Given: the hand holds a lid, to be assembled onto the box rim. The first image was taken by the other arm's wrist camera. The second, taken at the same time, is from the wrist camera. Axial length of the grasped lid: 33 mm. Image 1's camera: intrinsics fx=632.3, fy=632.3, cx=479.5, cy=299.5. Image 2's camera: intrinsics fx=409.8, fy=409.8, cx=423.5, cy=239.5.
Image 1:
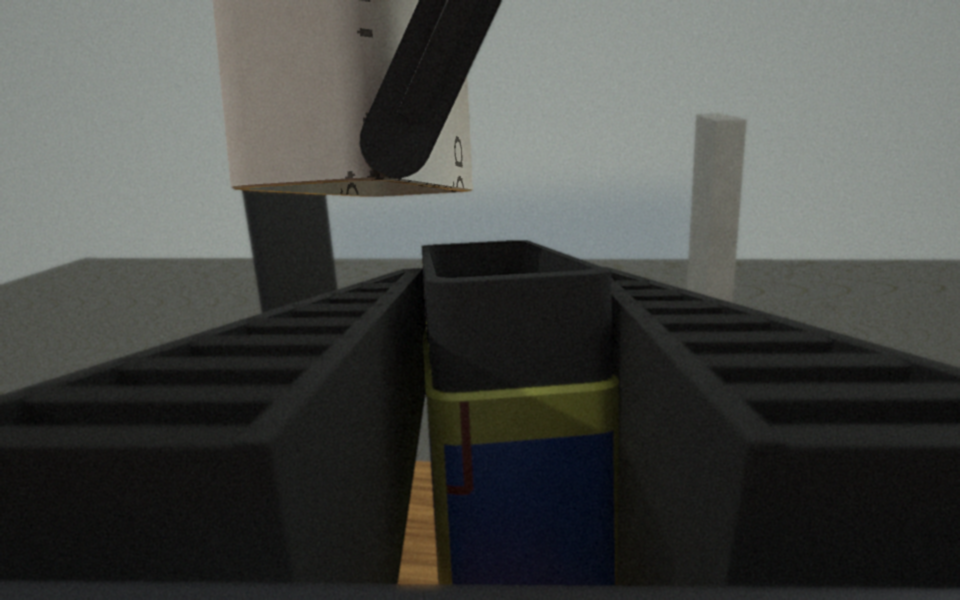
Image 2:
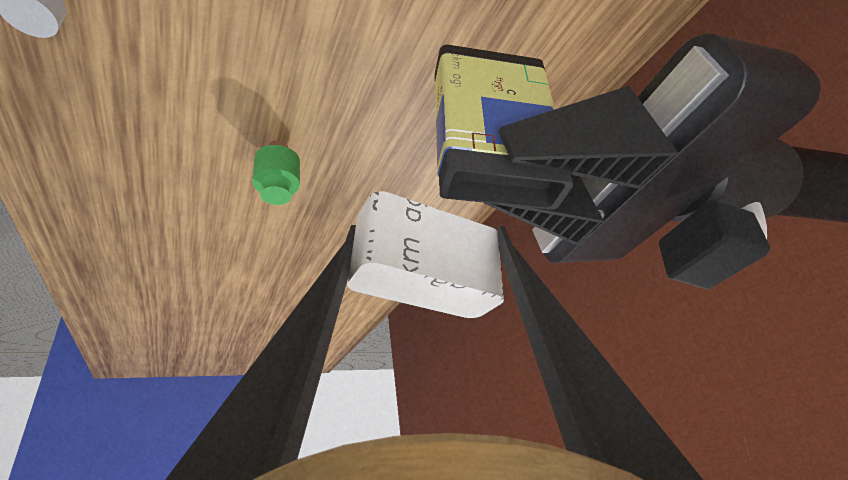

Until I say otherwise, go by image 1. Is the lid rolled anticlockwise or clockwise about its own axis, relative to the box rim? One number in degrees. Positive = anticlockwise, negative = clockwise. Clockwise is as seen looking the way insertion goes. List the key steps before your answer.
Across its leading end, its midline runs from [312, 194] to [443, 186]
Matched to the box rim, that would run from [306, 193] to [445, 187]
So it's rolled about 17° clockwise
Answer: -17
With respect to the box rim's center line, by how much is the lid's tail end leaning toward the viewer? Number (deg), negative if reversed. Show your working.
Leading end at [376, 190]
30 mm back along its center line: [364, 19]
If it were straight, that would be at [364, 18]
The difference has a component of 1.5 px away from the viewer
At about 1.68 px/mm, that's 1.5 / 1.68 = 0.9 mm
Its tail end leans asin(0.9 / 30) = 2° that way, so its leading end points toward the viewer
Answer: -2
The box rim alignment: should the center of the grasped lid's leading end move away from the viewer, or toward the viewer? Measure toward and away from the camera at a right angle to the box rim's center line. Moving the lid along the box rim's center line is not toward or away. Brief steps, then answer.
Image 1: leading end at [376, 190], box rim at [491, 254]
Image 2: leading end at [429, 225], box rim at [505, 190]
Let g be the gap along the axis, d the offset away from image 1's camera, and s the offset to the right in image 1
s ≈ -17.6 mm
In image 1 it looks 12.7 mm out along the axis: 1.0 g + 0.09 d + 0.01 s = 12.7
In image 2 it looks -34.7 mm across the axis (right is positive): -0.91 d + 0.42 s = -34.7
Solving: g = 10.2 mm, d = 30.0 mm
Answer: toward
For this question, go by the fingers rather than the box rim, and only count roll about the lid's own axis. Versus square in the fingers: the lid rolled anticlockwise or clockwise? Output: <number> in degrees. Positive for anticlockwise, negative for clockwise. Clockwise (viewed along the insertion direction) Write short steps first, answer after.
Across its leading end, its midline runs from [312, 194] to [443, 186]
Square in the fingers, that would run from [305, 193] to [444, 188]
So it's rolled about 26° clockwise
Answer: -26
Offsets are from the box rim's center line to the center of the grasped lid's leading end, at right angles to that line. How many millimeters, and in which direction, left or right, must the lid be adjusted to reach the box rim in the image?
17.6 mm, right
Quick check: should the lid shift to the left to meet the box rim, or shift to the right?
It should shift to the right.
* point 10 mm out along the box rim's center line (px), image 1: [487, 183]
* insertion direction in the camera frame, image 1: [0.05, 0.99, 0.16]
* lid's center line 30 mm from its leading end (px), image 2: [427, 286]
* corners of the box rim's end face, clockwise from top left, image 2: [447, 167], [575, 182], [556, 210], [438, 197]
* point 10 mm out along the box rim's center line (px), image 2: [507, 208]
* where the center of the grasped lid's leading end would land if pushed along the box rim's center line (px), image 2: [428, 207]
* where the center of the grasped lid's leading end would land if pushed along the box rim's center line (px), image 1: [380, 245]
